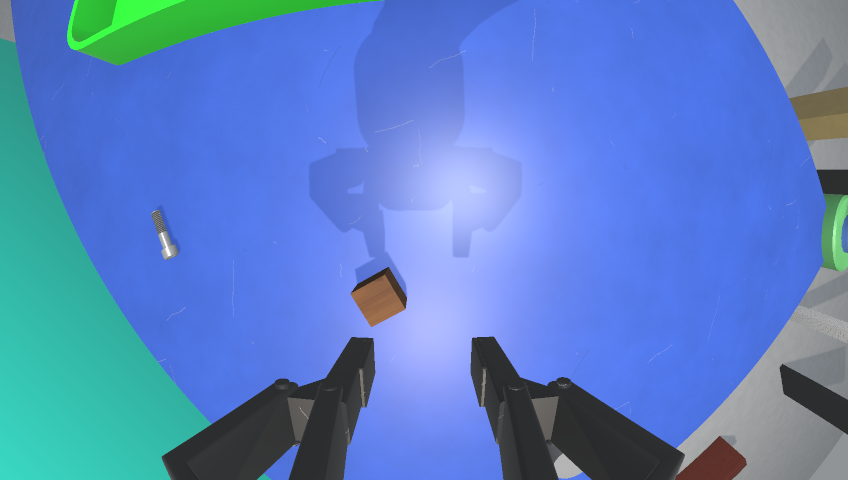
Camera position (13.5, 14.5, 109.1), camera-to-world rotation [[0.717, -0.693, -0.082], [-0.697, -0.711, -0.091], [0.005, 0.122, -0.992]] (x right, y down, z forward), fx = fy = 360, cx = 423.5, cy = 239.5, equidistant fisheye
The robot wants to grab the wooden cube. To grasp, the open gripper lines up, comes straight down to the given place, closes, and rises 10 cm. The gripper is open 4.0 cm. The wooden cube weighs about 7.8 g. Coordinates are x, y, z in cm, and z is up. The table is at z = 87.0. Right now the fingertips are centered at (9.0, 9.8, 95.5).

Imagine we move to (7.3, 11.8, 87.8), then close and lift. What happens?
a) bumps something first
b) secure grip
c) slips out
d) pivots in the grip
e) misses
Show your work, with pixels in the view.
Open fingertips: (348, 298) and (412, 298)
Their height above the table: 0.8 cm
Way in: clear.
The fingers overlap it by 1.5 cm from their tips.
Width at the pads: 3.1 cm
Once gripped, the pads press on it head-on.
Weight: about 7.8 g
Center of mass: (380, 296), 0.2 cm horizontally from the middle of where it's gripped
The pads can hold that.
Answer: b

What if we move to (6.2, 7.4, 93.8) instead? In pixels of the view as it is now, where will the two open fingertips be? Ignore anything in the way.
(376, 406) and (456, 406)

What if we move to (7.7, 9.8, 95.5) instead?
(353, 373) and (448, 374)

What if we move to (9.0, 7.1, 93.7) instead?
(420, 376) and (502, 373)

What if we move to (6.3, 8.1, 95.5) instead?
(361, 415) and (451, 416)
